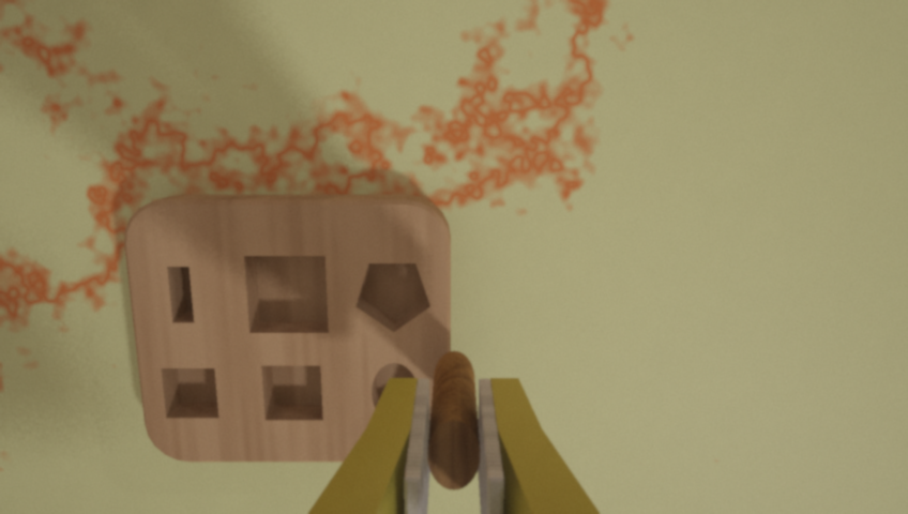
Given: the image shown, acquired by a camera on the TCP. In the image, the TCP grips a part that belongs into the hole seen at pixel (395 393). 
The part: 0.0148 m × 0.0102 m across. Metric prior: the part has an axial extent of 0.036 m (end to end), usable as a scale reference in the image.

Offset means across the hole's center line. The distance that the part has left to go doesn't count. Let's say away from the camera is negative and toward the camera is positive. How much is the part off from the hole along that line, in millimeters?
+8 mm

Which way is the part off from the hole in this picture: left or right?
right

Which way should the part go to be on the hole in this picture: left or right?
left

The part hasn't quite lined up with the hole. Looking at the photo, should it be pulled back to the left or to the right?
It should be pulled back to the left.
